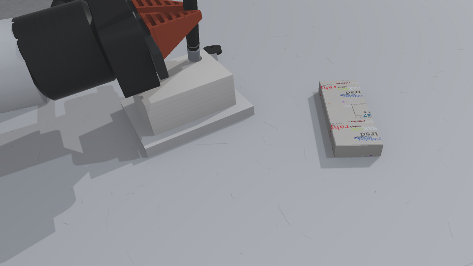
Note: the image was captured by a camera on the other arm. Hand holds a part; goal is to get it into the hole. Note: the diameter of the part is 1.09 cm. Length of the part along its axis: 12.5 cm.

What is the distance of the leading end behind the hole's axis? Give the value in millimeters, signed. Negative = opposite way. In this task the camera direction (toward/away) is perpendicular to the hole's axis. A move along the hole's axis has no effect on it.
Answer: -1.5

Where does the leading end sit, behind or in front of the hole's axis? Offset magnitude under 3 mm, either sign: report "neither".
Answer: neither

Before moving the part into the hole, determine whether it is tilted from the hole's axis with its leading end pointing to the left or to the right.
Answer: left

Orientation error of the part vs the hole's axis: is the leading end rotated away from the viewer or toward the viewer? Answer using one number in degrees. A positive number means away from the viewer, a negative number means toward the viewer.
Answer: +16

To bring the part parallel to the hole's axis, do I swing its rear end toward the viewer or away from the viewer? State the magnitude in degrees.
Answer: 16° away
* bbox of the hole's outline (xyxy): [186, 55, 202, 62]
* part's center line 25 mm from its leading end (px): (192, 35)
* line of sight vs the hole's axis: 64°
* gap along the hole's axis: 1.4 mm
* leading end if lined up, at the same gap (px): (194, 57)
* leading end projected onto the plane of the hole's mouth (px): (194, 59)
